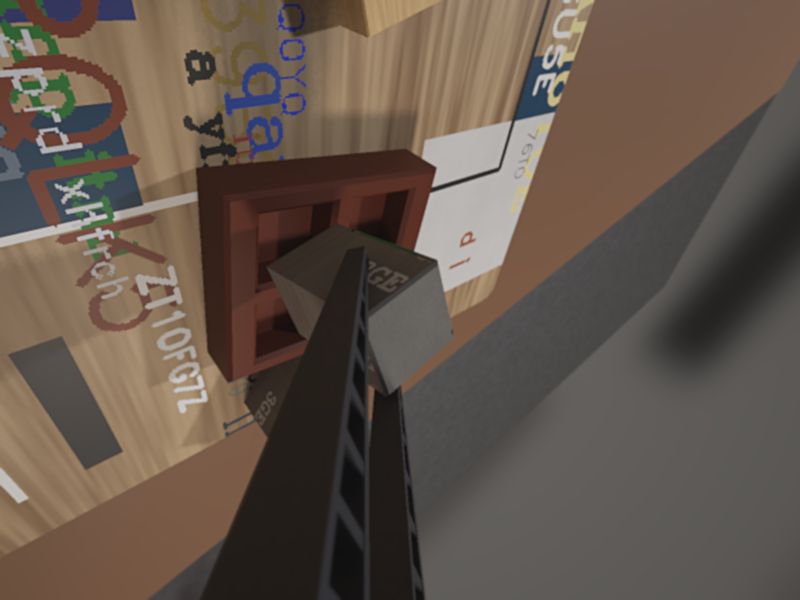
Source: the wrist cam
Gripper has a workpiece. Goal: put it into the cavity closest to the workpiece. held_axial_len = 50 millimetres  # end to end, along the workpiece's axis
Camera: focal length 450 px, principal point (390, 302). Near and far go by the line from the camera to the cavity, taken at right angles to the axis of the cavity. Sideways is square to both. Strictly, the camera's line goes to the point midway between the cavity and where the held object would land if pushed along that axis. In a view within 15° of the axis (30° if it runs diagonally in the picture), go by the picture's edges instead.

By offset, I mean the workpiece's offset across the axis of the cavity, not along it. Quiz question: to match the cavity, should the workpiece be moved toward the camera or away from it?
Away from it
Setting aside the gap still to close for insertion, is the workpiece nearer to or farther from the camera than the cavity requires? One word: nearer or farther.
nearer
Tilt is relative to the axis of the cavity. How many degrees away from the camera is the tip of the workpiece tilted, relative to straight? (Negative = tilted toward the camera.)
13°
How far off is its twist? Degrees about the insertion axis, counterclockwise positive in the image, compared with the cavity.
+19
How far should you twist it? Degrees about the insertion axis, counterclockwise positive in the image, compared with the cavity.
-19
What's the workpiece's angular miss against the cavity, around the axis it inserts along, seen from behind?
19 degrees counterclockwise
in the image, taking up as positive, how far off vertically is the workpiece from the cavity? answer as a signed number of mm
-3.7 mm
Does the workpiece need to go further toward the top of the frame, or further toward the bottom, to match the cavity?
Further toward the top
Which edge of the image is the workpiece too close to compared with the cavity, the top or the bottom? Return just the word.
bottom
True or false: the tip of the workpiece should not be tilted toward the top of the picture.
False
